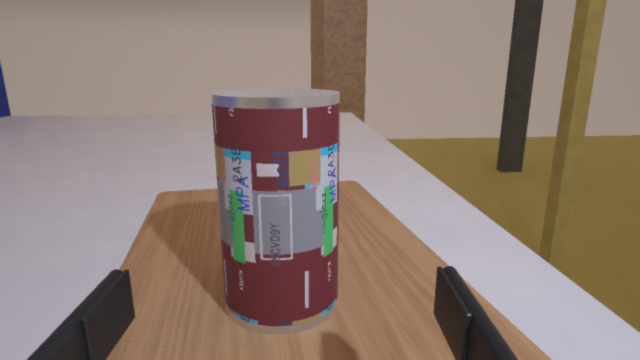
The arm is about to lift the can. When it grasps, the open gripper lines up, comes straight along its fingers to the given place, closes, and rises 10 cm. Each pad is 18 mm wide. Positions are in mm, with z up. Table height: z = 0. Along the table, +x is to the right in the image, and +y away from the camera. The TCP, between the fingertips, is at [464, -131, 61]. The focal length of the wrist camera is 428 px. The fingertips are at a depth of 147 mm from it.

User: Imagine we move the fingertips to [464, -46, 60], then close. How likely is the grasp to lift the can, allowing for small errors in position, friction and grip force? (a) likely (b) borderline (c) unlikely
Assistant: b

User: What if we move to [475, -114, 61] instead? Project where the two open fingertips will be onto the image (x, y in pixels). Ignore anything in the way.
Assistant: [179, 270] and [451, 267]
